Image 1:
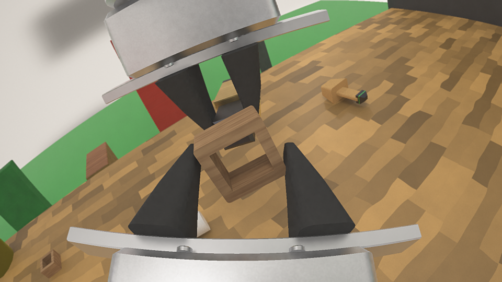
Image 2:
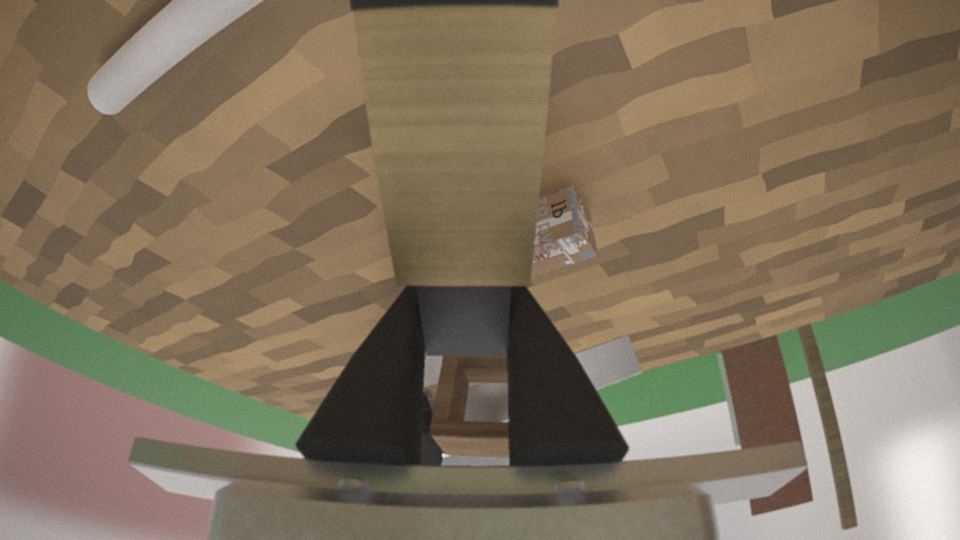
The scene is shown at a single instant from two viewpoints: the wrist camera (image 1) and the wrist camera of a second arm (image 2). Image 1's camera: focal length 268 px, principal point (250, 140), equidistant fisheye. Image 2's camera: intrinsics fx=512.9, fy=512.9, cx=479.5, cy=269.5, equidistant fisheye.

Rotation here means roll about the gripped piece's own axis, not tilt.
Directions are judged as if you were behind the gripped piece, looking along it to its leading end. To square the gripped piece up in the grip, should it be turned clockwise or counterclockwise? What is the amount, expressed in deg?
clockwise, 26 deg

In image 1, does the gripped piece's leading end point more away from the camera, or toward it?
away

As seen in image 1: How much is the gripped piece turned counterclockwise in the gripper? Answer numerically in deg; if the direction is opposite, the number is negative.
+26

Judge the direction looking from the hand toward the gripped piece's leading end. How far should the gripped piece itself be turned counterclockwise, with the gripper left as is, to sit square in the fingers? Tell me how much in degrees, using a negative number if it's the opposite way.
-26

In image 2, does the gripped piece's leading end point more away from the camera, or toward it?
toward

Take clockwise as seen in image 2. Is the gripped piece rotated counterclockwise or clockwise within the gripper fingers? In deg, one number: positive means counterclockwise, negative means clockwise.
-26
